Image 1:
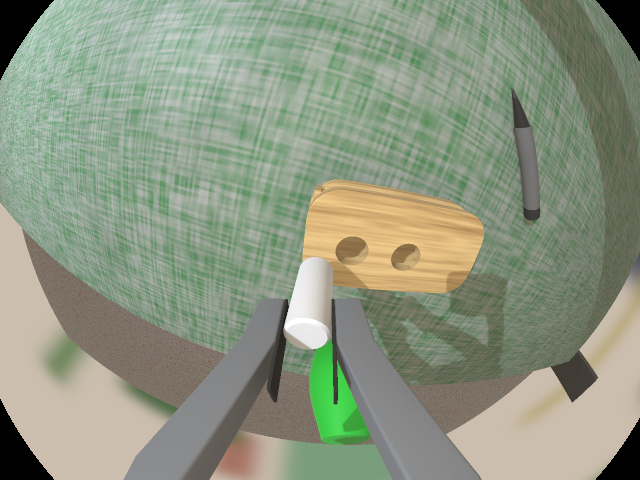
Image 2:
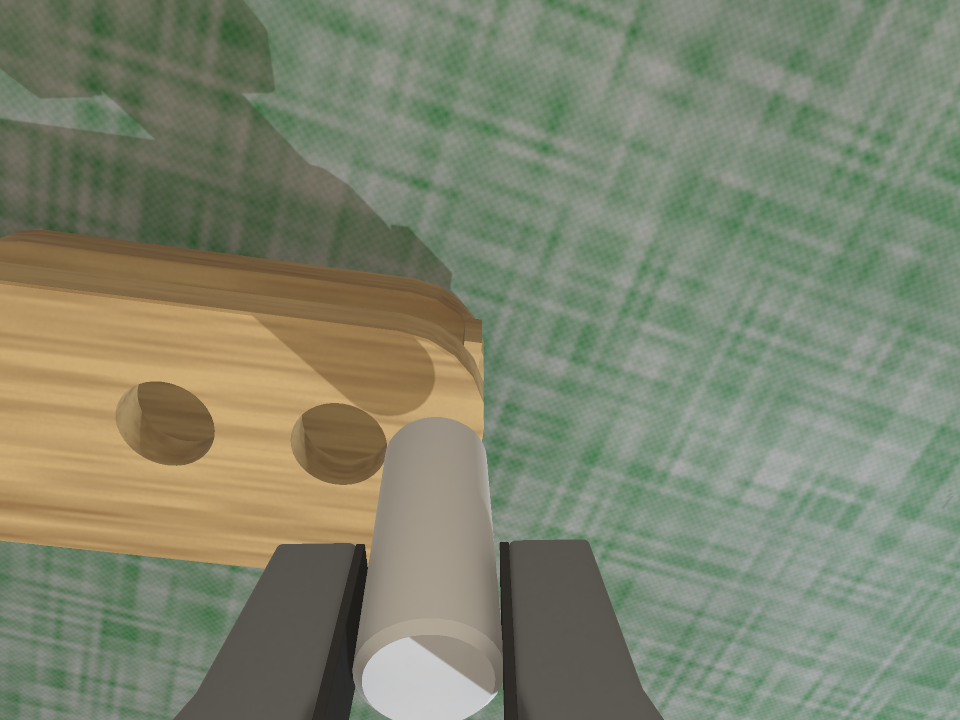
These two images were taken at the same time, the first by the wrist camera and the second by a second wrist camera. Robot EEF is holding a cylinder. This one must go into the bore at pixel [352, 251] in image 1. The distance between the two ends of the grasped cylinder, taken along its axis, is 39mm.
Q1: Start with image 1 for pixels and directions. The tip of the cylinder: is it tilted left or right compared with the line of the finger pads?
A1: right
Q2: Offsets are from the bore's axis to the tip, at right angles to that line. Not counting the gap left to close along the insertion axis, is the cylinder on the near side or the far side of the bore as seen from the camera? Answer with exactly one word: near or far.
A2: far
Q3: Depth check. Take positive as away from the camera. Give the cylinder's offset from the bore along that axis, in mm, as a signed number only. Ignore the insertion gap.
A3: +3
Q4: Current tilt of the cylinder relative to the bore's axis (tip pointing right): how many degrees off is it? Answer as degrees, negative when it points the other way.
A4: 2
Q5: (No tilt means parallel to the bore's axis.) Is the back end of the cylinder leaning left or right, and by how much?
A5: Left, 2°
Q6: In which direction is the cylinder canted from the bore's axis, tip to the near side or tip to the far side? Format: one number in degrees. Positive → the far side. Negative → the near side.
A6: 1
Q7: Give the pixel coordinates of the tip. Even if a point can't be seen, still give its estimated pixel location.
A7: [316, 270]
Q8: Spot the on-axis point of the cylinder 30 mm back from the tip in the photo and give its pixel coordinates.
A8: [309, 316]
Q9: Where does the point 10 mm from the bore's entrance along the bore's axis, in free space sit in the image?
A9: [354, 262]
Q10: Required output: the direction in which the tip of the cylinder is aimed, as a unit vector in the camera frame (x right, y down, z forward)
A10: [0.05, -0.42, 0.91]
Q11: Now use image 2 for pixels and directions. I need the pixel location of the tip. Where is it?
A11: [436, 456]
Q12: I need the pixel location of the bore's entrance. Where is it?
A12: [339, 445]
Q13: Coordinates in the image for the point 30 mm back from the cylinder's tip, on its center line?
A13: [431, 609]
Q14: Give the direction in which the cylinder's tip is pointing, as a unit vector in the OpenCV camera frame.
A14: [-0.04, -0.44, 0.90]
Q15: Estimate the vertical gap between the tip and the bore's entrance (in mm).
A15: 10 mm
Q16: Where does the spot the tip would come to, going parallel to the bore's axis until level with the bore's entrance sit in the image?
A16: [439, 422]
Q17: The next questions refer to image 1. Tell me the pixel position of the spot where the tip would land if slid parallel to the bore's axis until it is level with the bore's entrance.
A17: [317, 259]
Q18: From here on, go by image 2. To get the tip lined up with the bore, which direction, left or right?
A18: left
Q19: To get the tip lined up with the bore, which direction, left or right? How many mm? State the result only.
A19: left, 15 mm
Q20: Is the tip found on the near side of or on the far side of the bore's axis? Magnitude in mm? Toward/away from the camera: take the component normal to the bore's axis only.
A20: near side, 9 mm
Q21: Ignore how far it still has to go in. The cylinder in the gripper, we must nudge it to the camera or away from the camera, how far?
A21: Away from the camera, 9 mm.
